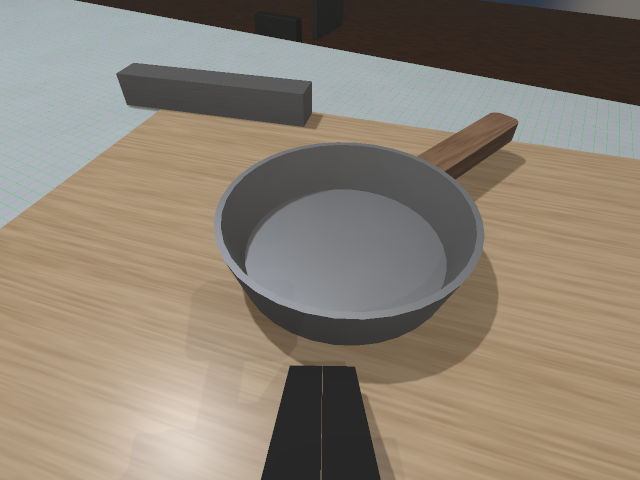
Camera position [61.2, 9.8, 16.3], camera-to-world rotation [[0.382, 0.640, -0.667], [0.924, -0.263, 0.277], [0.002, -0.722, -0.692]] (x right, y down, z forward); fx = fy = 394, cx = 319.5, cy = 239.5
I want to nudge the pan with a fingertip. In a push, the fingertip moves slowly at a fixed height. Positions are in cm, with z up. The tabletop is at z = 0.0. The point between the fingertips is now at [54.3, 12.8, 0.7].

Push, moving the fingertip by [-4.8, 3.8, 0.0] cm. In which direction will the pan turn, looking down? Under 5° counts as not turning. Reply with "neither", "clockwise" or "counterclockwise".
neither

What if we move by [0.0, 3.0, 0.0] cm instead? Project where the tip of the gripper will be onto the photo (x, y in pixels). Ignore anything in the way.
[385, 362]

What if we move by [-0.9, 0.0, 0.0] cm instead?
[314, 367]

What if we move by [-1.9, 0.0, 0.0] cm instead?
[305, 349]
